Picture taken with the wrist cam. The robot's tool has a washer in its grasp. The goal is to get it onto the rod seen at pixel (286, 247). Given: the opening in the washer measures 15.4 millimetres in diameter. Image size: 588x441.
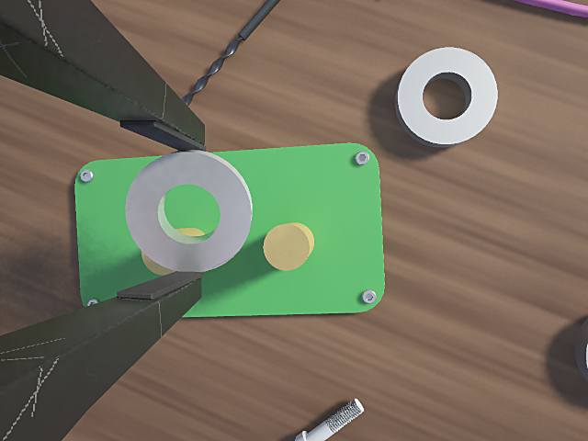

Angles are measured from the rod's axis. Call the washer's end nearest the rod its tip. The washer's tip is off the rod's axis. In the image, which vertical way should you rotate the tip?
Down
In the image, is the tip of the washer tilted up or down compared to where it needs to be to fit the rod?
up
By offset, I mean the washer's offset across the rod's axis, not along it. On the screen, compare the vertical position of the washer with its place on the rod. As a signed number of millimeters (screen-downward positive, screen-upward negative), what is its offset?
-11 mm
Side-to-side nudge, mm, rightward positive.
23 mm
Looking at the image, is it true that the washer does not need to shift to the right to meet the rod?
No
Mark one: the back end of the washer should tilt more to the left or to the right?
left
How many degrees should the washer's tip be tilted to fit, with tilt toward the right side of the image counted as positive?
10°
